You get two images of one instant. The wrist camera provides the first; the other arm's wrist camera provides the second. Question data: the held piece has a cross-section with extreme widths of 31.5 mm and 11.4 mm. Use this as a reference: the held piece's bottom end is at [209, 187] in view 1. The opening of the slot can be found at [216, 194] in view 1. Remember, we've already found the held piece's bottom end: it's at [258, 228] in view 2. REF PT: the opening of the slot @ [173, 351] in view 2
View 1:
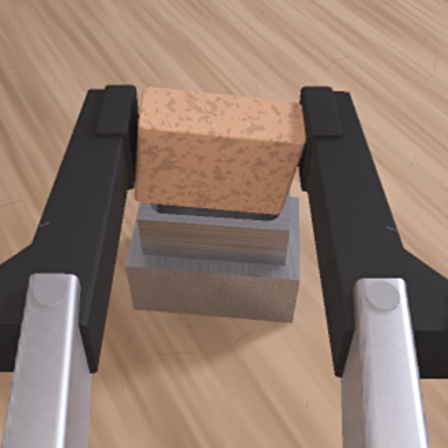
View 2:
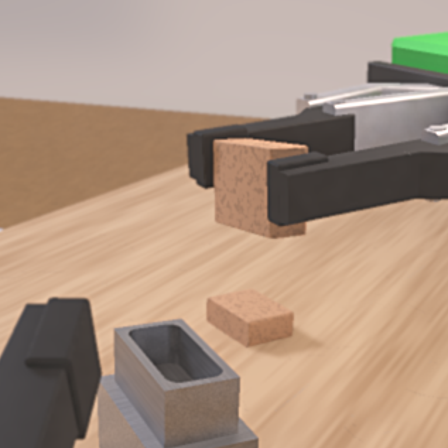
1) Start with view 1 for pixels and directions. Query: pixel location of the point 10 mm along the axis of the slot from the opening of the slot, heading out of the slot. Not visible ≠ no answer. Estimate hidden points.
[216, 170]

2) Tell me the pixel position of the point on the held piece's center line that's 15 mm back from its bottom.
[218, 141]

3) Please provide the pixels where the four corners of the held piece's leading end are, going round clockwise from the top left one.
[138, 160], [279, 174], [282, 215], [133, 202]

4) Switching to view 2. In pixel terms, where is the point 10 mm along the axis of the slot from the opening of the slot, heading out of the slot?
[174, 318]

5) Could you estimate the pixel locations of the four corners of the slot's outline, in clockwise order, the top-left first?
[124, 330], [176, 322], [227, 374], [170, 385]

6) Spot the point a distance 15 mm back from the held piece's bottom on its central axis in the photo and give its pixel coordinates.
[258, 172]

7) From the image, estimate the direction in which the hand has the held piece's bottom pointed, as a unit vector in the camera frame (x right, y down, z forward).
[0.00, 0.95, 0.31]

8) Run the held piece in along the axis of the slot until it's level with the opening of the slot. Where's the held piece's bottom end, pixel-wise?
[252, 337]

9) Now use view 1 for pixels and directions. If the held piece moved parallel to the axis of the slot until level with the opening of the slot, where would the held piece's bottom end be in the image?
[210, 270]

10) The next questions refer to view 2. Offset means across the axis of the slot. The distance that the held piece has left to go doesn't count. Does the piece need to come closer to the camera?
Yes.

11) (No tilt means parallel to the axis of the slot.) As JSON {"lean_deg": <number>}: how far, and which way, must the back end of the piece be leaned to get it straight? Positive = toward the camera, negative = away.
{"lean_deg": 7}

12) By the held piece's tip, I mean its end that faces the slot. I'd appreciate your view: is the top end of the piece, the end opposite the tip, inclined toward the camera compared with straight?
No

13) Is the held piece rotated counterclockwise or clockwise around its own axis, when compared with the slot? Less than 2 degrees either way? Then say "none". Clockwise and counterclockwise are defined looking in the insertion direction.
counterclockwise

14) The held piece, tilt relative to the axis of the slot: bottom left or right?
right

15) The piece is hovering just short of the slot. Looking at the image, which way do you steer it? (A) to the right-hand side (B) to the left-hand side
B

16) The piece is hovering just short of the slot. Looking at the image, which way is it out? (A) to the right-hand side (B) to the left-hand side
A

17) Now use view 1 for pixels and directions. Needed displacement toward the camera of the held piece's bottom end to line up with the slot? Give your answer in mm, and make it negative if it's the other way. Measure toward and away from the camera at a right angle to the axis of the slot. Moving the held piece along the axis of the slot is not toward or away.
-24.7

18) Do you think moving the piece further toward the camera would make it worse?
Yes
